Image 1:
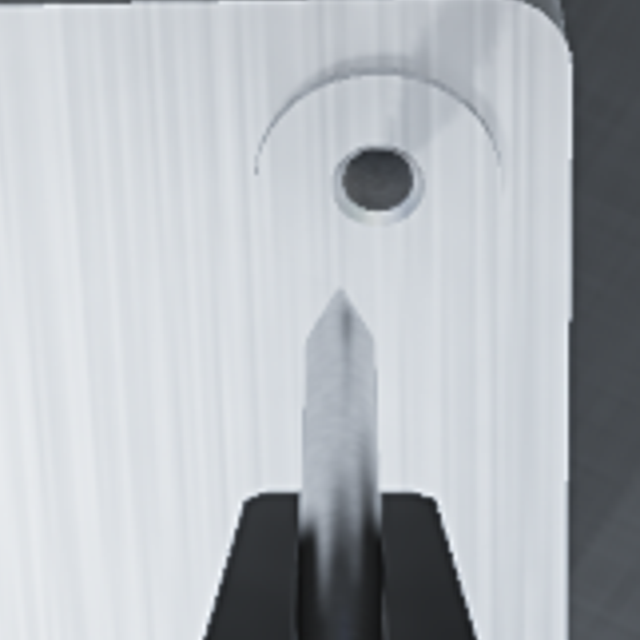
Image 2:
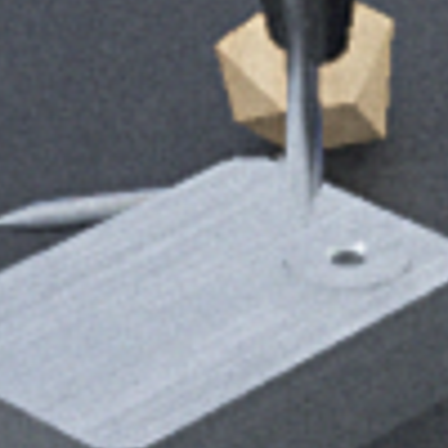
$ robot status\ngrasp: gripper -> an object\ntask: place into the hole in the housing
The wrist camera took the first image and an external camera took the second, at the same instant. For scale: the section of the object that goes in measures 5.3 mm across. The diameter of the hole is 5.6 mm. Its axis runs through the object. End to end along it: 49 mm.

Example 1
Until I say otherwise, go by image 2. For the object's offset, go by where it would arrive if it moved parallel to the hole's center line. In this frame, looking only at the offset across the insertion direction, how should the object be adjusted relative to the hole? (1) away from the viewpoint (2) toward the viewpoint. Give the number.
1
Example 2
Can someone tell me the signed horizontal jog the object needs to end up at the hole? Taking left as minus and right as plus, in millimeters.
+6 mm
